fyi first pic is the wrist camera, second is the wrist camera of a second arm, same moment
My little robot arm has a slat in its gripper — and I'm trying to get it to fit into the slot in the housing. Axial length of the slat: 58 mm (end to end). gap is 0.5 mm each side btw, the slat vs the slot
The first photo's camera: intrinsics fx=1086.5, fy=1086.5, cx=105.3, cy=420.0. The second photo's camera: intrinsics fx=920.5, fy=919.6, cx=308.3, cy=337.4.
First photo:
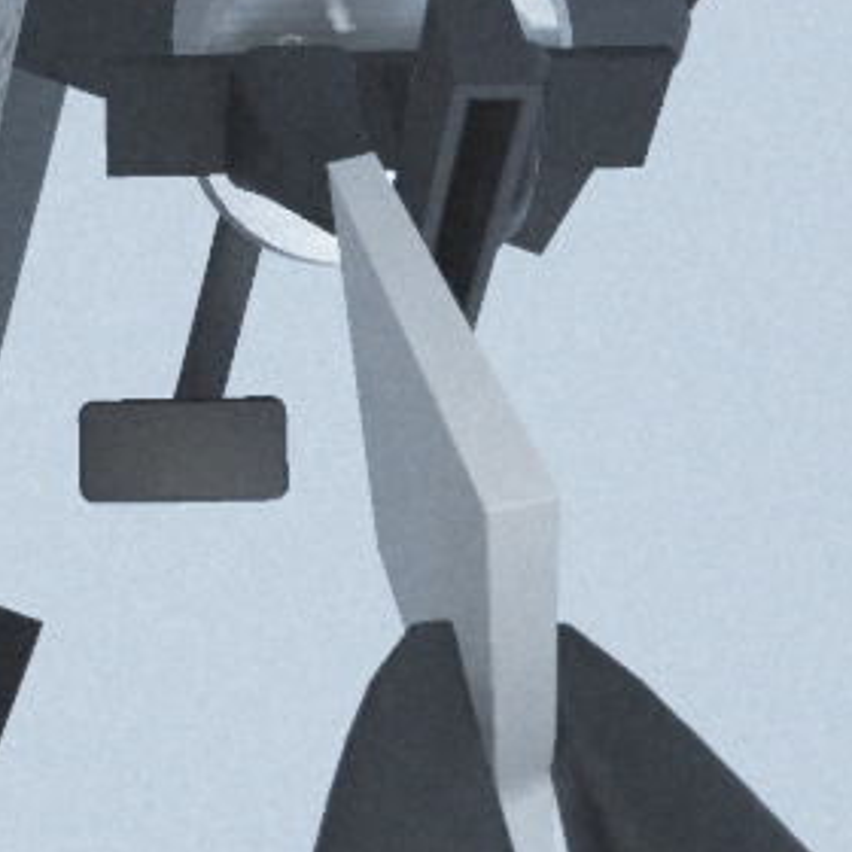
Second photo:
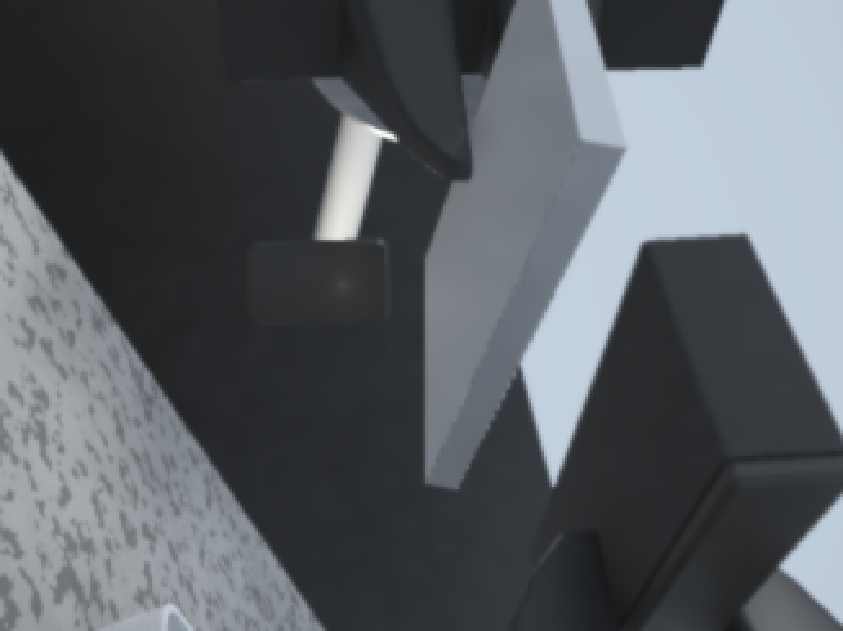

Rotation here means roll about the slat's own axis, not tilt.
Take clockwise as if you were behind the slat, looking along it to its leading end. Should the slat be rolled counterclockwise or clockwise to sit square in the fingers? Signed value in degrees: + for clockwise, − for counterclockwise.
12

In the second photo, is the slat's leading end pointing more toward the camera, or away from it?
Toward
